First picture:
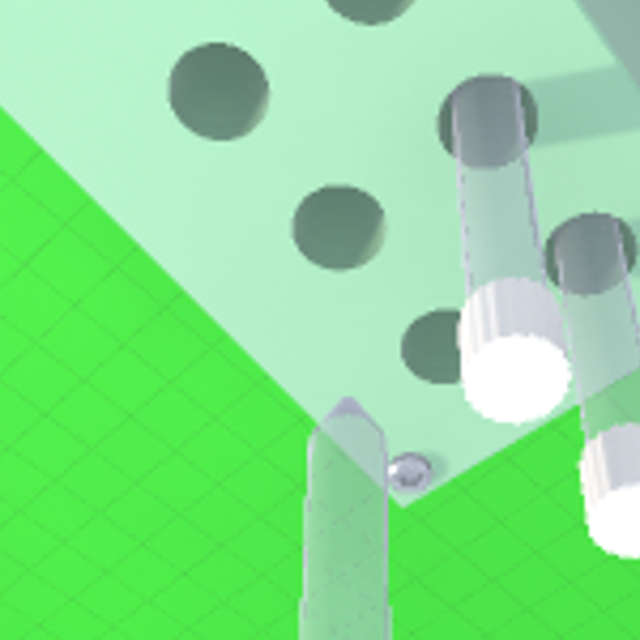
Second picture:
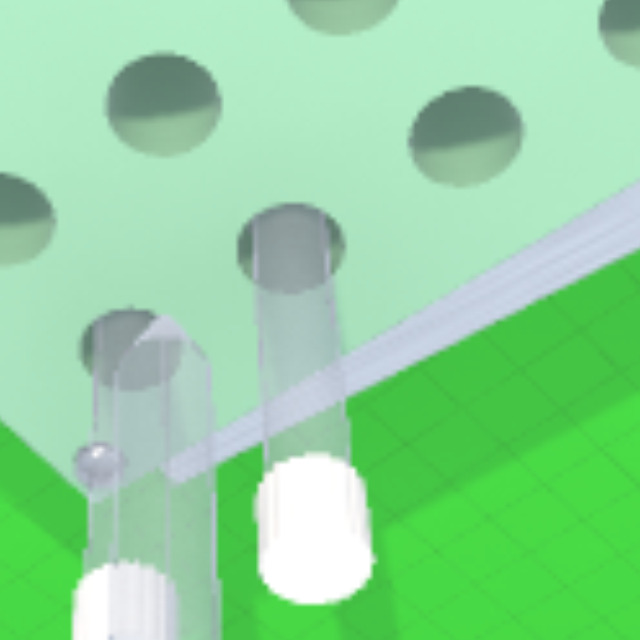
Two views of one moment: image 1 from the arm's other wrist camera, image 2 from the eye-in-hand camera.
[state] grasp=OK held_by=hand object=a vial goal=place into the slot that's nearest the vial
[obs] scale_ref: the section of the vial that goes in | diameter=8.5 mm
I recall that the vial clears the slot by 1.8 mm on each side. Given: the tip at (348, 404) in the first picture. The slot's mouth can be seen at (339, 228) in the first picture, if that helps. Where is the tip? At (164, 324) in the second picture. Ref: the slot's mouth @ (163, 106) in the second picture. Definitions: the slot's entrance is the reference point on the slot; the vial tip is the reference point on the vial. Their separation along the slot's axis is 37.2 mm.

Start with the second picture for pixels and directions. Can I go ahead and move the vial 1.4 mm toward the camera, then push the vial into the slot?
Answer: Yes. It's already straight, so go ahead.
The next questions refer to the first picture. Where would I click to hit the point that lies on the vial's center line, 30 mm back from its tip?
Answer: (345, 588)
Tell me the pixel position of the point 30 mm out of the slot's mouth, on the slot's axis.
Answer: (336, 366)
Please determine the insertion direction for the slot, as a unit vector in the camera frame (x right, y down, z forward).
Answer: [0.01, -0.73, 0.69]
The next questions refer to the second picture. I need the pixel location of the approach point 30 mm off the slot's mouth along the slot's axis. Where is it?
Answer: (163, 267)
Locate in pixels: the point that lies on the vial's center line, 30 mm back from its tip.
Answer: (164, 541)
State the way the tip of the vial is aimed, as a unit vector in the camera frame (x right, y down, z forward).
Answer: [0.00, -0.72, 0.70]
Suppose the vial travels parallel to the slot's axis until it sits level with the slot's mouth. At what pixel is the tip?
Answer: (164, 117)
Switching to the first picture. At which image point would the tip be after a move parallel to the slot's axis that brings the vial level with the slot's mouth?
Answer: (350, 227)
